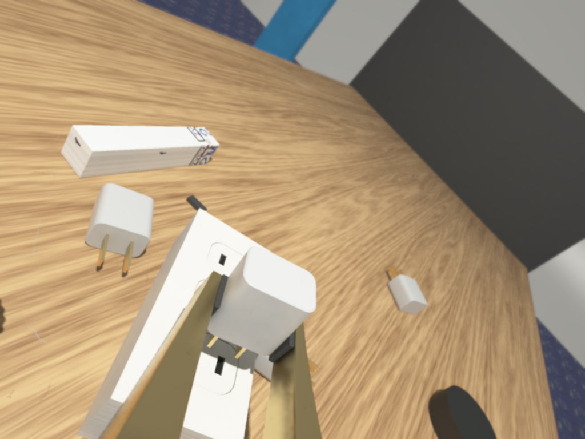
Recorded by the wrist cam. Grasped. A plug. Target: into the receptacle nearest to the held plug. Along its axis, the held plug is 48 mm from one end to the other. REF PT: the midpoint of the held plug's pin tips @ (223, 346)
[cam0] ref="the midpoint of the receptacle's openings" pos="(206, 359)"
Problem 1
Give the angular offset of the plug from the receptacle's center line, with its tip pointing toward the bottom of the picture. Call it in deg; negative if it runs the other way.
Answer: +5
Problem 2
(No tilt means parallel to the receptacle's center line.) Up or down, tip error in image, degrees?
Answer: Down 5°
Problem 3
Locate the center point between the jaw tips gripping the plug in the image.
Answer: (251, 303)
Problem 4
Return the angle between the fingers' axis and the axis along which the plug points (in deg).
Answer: 90°
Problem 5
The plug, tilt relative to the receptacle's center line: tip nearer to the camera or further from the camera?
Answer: further
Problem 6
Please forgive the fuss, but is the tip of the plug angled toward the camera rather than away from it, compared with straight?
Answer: No
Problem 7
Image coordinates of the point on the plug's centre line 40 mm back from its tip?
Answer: (271, 290)
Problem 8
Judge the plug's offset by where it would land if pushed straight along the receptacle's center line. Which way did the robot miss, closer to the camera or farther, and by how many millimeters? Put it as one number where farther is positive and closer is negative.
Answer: +4.9 mm
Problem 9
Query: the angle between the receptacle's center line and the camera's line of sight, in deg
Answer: 38°
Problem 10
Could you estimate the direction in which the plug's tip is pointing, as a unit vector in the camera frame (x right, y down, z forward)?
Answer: [-0.53, 0.68, 0.50]
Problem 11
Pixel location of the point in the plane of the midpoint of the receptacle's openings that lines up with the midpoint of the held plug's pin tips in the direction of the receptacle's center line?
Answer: (215, 353)
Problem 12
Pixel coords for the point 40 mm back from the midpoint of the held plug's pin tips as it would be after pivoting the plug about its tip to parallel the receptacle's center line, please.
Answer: (279, 295)
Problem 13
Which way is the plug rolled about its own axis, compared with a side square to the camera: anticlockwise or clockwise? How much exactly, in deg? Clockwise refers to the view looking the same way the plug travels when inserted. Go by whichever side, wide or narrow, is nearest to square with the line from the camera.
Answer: anticlockwise, 24°
